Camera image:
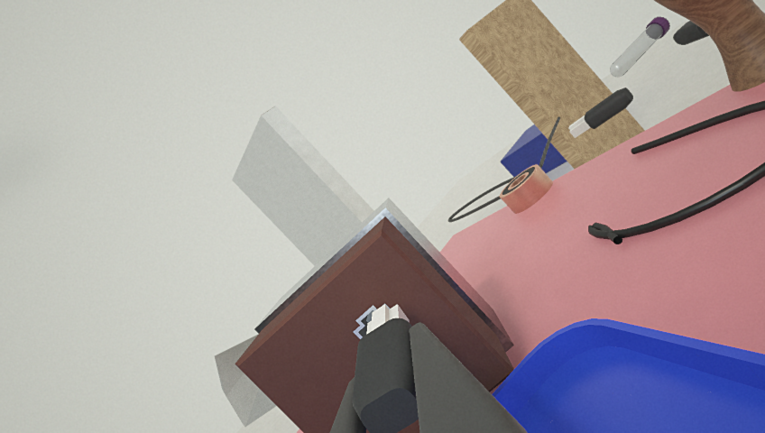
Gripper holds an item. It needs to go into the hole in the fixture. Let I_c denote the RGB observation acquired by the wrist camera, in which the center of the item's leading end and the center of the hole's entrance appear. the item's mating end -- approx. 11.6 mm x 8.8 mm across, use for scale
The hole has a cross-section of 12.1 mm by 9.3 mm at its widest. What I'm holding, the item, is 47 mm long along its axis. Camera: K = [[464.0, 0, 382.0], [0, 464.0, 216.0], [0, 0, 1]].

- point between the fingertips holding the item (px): (388, 356)
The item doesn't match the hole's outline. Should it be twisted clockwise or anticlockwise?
anticlockwise
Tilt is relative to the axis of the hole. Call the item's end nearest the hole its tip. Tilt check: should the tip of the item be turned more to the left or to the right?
right
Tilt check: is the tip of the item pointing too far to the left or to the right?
left
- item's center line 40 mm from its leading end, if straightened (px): (383, 381)
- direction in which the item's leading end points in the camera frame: [0.00, -0.21, 0.98]
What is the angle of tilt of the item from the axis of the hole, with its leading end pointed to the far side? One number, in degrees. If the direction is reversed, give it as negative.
-4
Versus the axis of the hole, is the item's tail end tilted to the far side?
yes
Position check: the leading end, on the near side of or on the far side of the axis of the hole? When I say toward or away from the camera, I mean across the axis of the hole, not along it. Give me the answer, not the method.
near side
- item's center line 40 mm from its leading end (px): (390, 394)
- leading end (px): (388, 321)
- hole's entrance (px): (378, 327)
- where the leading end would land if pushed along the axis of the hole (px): (388, 318)
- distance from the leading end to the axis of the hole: 5 mm
